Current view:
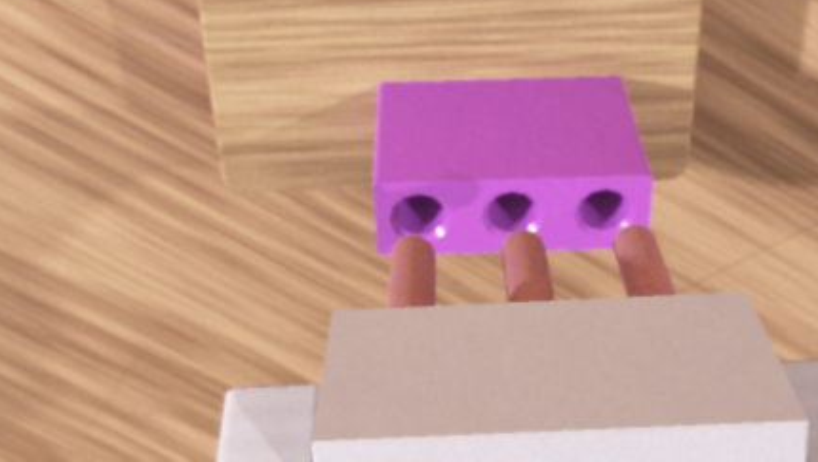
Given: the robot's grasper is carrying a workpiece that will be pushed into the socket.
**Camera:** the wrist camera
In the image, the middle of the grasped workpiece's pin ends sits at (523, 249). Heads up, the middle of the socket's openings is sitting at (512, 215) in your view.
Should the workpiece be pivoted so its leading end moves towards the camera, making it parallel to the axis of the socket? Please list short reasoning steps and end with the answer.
If it were straight, the workpiece would be seen about 40° from end-on
It's seen about 30° from end-on
Its back end leans 40 - 30 = 10° towards the camera, so its leading end points away from the camera
So: yes

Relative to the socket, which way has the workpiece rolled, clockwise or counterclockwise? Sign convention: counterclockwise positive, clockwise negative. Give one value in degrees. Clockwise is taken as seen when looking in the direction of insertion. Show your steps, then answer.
Across its leading end, its midline runs from (393, 255) to (654, 242)
Matched to the socket, that would run from (393, 251) to (654, 246)
So it's rolled about 2° counterclockwise
So: +2

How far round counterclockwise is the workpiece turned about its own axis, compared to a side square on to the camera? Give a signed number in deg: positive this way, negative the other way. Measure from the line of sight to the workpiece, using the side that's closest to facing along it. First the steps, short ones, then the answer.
Across its leading end, its midline runs from (393, 255) to (654, 242)
Square to the camera, that would run from (394, 266) to (653, 232)
So it's rolled about 5° clockwise
So: -5

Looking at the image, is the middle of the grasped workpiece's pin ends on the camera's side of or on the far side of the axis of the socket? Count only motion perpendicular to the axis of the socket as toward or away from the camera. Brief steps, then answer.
Leading end at (523, 249), socket at (512, 215)
Gap along the axis ≈ 21.2 mm
Pushed straight in, it lands at (509, 138)
Its miss has a component of 77.2 px towards the camera
Scale that way ≈ 6.36 px/mm
Offset = 77.2 / 6.36 = 12.1 mm
So: camera's side

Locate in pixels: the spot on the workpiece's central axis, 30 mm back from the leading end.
(549, 429)

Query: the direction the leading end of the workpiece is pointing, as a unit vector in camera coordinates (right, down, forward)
[0.02, -0.30, 0.95]
